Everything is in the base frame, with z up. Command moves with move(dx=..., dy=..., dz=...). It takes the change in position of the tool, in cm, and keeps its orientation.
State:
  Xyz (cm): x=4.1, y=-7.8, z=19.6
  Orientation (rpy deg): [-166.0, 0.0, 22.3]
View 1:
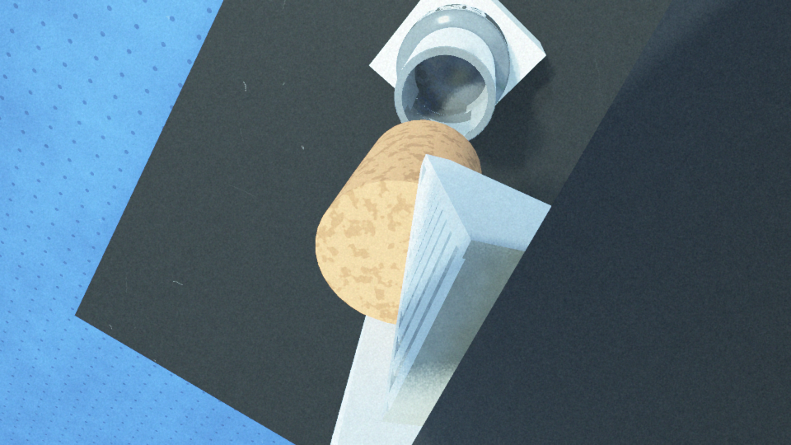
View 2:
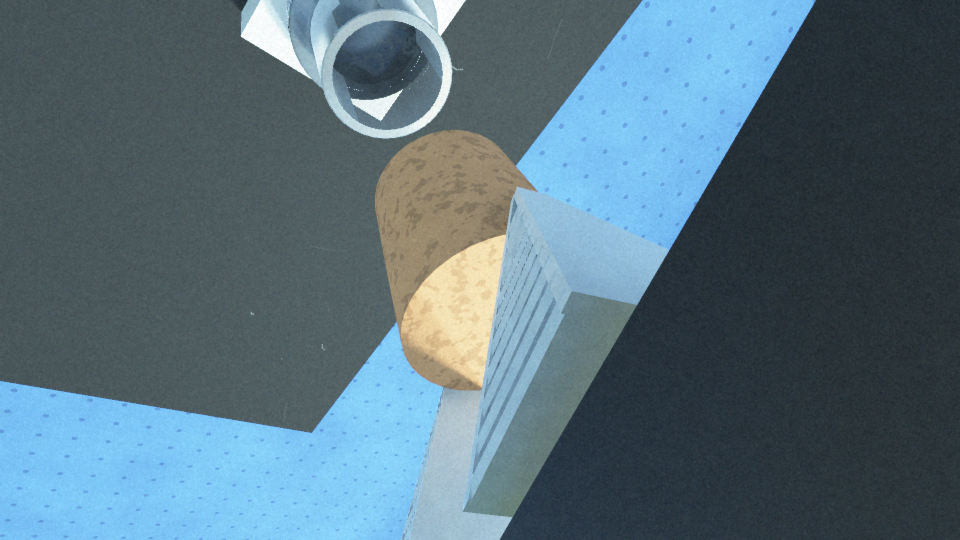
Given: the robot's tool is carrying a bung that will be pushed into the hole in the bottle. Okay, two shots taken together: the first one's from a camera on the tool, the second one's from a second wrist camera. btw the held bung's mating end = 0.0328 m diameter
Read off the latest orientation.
[-166.0, 0.0, 22.3]
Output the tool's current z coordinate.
19.6 cm
